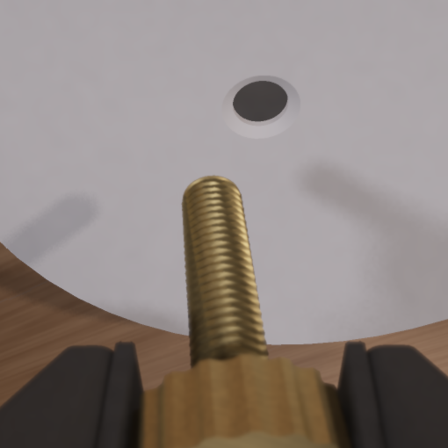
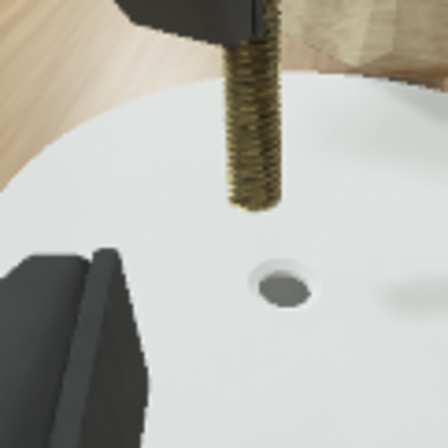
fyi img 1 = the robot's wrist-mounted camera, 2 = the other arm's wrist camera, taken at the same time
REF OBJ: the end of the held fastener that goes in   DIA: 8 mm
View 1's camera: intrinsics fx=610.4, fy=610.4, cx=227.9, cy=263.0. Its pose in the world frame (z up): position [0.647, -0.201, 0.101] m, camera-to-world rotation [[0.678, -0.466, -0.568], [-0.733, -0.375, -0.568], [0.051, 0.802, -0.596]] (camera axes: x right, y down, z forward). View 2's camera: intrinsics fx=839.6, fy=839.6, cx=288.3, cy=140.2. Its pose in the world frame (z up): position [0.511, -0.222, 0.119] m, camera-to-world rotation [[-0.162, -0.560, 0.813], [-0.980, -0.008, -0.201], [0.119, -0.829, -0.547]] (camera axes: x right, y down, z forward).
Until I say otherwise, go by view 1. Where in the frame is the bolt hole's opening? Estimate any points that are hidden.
(261, 108)
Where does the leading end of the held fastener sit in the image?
(211, 198)
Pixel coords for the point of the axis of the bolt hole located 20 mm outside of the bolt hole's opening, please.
(273, 205)
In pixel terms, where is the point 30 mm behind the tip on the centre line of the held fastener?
(232, 388)
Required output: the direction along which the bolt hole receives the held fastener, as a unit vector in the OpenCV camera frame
[-0.05, -0.80, 0.60]
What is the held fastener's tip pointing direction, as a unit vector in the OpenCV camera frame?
[-0.09, -0.68, 0.73]
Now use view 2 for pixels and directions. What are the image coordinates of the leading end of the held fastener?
(254, 199)
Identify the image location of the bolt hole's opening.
(285, 283)
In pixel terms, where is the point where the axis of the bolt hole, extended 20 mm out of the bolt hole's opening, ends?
(301, 184)
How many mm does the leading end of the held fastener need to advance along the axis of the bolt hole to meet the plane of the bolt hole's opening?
20.4 mm
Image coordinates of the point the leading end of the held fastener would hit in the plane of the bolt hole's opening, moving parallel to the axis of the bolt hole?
(242, 303)
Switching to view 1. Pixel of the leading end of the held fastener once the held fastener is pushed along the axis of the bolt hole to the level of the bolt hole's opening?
(206, 98)
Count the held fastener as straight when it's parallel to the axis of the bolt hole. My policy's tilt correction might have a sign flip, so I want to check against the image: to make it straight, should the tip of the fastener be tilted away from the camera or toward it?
The tip should be tilted toward the camera.
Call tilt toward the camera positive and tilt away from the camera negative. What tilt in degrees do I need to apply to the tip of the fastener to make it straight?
+10°
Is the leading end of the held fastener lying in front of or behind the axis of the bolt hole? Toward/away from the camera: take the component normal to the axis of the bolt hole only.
In front
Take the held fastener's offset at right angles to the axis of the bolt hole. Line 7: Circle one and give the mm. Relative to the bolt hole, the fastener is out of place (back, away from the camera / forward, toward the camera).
Forward, toward the camera, 2.8 mm
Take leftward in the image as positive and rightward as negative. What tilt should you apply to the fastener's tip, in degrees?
-3°
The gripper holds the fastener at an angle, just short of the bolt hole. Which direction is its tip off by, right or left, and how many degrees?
Left, 3 degrees
